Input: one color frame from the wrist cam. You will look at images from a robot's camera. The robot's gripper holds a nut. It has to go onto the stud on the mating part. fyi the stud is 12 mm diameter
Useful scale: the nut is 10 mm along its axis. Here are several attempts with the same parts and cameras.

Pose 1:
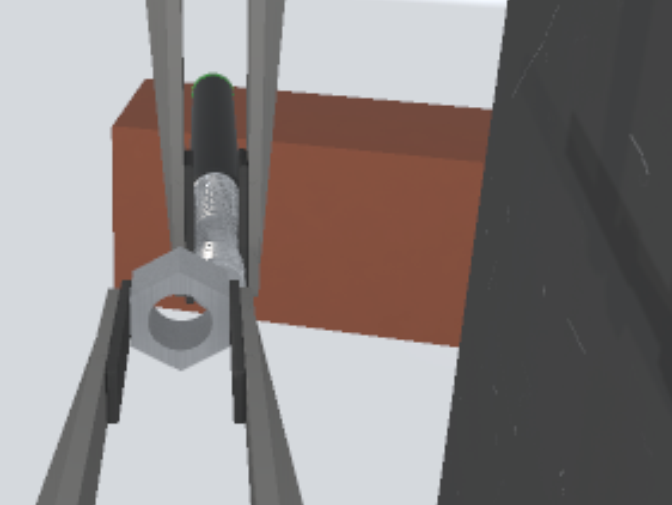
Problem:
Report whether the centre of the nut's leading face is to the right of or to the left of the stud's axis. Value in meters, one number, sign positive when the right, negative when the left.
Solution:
-0.007

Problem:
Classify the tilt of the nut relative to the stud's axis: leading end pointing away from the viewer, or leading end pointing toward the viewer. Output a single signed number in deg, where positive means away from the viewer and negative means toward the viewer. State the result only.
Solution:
0.0

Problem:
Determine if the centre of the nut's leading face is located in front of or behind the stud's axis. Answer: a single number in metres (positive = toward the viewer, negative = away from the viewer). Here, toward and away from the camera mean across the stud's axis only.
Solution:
0.000

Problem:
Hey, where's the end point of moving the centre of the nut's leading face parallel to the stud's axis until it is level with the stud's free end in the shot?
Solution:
[181, 288]

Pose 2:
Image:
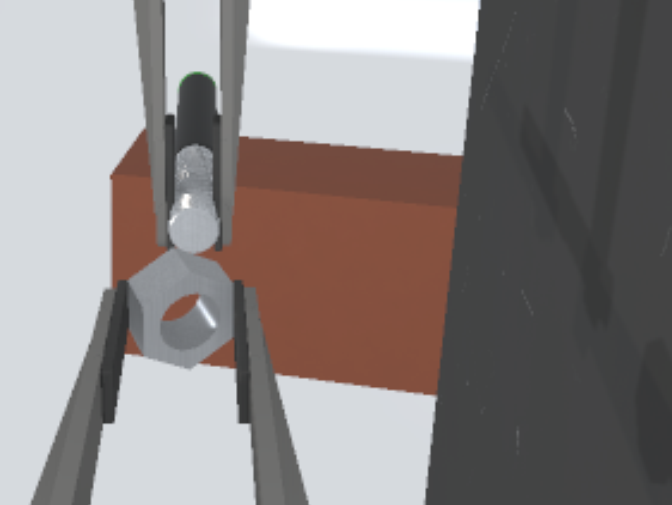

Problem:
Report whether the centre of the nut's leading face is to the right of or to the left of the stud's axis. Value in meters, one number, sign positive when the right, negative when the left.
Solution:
-0.004

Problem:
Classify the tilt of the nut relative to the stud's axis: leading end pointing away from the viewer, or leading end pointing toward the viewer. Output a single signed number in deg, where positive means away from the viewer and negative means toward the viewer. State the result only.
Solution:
-4.2

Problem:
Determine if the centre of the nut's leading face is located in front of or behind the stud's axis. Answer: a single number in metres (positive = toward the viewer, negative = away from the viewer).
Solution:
-0.001

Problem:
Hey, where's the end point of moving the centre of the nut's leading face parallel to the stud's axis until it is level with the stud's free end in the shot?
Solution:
[176, 233]

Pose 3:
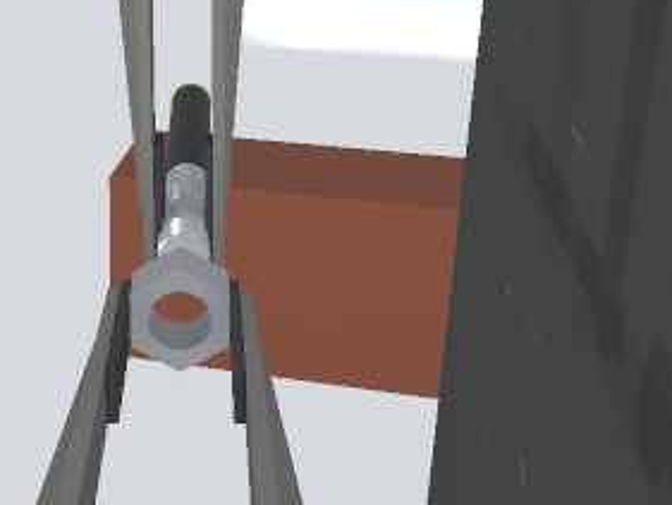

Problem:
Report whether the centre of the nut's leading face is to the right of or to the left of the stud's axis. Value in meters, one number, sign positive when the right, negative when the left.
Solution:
0.000

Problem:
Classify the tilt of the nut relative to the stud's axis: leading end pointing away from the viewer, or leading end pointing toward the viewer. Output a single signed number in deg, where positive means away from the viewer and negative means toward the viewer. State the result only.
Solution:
0.0

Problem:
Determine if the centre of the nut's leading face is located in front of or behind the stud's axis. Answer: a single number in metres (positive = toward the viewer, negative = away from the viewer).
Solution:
0.000

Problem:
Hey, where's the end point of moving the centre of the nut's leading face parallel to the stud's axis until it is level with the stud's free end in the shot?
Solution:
[183, 257]

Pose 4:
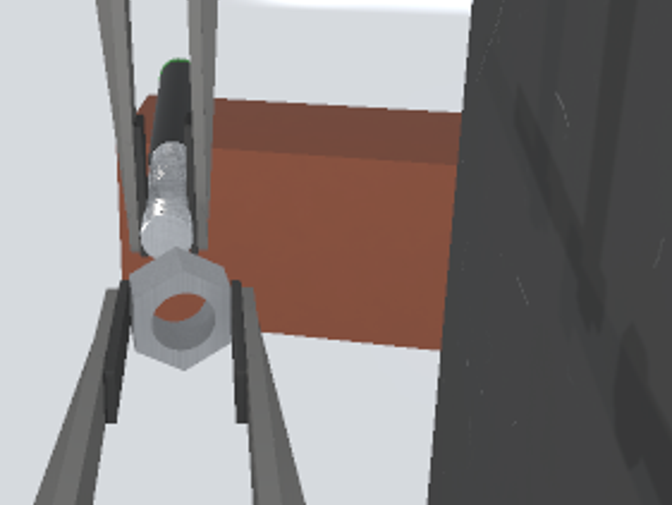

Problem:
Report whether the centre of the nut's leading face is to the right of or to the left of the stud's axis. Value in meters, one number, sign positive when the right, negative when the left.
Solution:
+0.003

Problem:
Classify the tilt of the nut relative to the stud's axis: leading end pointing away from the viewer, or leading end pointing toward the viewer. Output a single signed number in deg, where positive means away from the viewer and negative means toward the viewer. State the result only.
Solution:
+0.7

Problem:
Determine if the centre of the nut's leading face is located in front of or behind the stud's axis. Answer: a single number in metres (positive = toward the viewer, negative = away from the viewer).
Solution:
-0.003

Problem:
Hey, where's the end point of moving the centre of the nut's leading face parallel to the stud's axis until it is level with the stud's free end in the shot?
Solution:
[178, 250]

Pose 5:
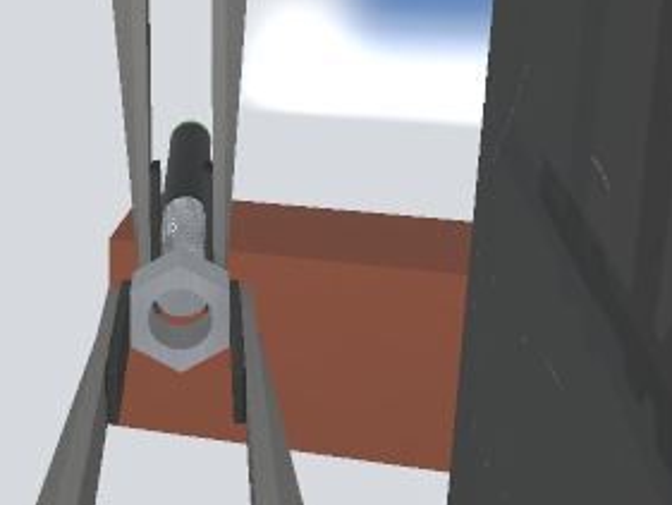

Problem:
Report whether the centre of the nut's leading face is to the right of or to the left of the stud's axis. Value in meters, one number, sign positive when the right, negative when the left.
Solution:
0.000

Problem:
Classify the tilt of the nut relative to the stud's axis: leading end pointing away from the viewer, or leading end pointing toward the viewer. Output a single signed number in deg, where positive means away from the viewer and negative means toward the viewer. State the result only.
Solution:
+0.1

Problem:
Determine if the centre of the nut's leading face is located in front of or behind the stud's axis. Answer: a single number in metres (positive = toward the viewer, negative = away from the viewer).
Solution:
0.000

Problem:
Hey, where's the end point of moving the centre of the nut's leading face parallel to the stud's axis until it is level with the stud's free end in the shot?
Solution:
[181, 291]

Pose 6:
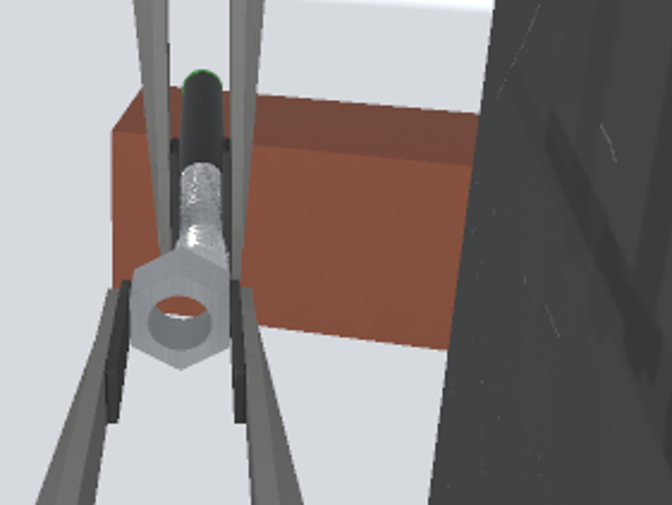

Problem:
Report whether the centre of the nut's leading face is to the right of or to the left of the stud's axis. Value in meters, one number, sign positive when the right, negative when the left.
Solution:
-0.004

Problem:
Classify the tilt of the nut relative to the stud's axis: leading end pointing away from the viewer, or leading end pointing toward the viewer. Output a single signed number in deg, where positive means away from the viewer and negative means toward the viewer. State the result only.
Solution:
-2.8

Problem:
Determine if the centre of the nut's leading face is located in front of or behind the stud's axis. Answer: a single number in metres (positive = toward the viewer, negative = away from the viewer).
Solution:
0.000

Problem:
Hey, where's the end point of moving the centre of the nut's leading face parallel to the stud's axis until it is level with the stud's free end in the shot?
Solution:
[183, 266]

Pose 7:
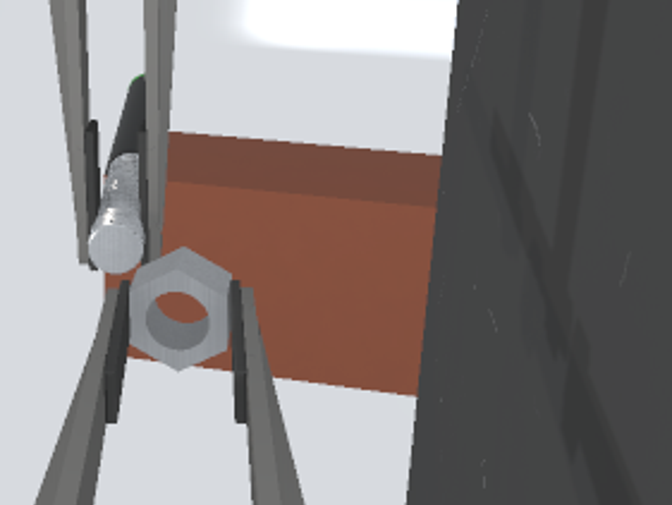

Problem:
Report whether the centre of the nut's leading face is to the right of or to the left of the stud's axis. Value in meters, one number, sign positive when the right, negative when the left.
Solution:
+0.016

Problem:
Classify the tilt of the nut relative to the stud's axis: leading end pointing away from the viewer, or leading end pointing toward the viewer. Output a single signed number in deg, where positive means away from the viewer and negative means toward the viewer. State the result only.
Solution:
-1.0

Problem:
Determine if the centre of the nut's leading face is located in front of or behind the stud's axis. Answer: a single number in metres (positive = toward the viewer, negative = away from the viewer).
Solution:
-0.004

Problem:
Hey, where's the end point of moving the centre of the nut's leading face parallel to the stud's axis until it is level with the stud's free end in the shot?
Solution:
[185, 276]

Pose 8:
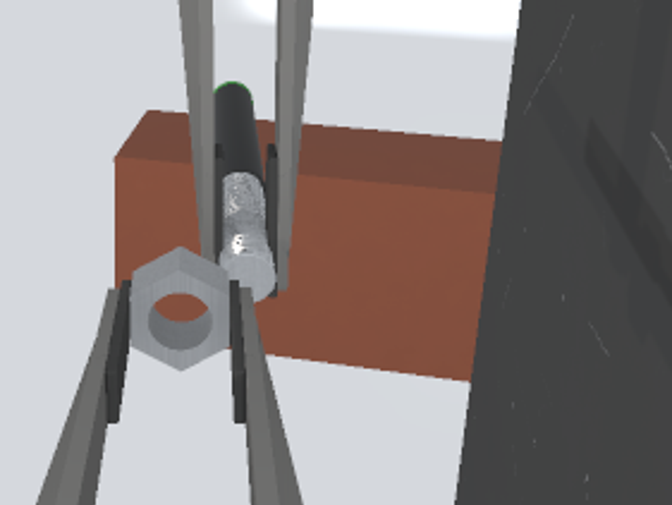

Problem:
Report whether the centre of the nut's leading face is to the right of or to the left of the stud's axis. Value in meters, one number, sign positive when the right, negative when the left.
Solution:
-0.014

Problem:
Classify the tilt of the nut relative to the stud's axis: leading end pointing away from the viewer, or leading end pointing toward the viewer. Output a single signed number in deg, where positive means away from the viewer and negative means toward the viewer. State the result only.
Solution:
0.0

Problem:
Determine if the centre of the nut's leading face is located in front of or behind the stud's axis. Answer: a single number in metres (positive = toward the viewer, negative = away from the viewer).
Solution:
-0.001

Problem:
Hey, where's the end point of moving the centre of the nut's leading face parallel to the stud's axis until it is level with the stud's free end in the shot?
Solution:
[181, 285]
